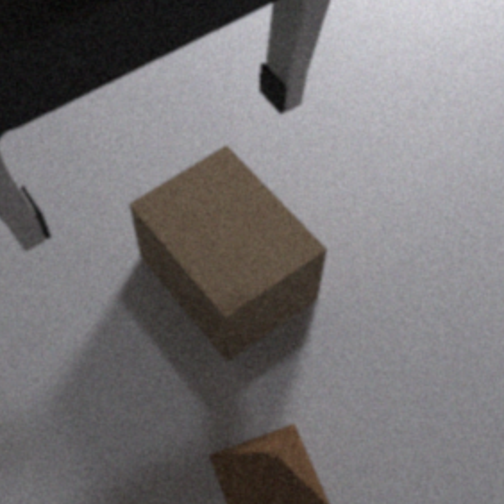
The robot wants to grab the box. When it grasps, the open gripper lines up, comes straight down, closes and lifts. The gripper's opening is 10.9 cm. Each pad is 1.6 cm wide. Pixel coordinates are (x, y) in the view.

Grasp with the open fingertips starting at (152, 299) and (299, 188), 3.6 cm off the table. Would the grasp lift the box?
Yes.
